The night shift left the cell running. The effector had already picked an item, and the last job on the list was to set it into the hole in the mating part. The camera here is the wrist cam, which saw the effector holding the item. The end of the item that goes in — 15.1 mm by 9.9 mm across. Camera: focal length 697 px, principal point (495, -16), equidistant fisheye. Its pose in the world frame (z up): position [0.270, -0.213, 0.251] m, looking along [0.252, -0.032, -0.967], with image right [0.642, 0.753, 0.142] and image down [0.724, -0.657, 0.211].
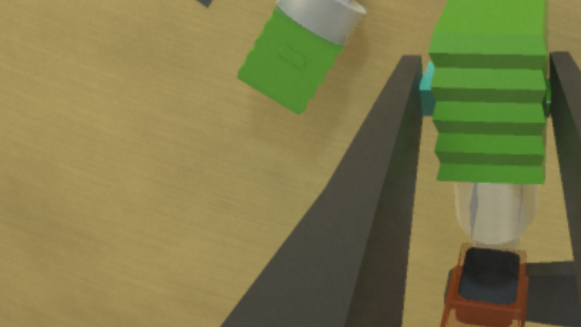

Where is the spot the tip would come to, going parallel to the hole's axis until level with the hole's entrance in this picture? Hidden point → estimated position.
(495, 247)
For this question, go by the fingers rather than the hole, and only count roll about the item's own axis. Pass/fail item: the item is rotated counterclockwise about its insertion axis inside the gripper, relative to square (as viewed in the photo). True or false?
False
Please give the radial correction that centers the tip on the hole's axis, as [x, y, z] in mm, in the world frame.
[-0.8, -2.3, 8.8]
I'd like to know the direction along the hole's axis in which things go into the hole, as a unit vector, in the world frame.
[0.70, -0.71, -0.12]
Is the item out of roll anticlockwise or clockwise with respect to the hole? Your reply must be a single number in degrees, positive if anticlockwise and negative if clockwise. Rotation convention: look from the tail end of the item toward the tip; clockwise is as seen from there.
0
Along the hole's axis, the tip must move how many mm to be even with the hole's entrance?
5.6 mm
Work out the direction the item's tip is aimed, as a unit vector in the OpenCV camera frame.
[0.02, 0.95, 0.30]
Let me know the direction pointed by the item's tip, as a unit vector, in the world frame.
[0.78, -0.62, -0.09]
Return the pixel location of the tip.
(497, 228)
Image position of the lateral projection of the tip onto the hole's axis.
(493, 254)
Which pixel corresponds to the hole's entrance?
(490, 274)
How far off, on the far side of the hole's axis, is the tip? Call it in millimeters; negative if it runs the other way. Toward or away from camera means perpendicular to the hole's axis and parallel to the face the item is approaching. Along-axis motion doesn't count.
9.1
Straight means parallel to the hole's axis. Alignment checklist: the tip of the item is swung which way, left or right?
right
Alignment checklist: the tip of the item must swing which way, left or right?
left
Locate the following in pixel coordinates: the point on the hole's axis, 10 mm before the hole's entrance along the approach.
(495, 238)
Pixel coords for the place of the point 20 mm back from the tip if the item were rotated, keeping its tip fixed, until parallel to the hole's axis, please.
(508, 150)
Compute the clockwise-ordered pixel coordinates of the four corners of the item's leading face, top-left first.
(479, 207), (521, 209), (518, 249), (472, 247)
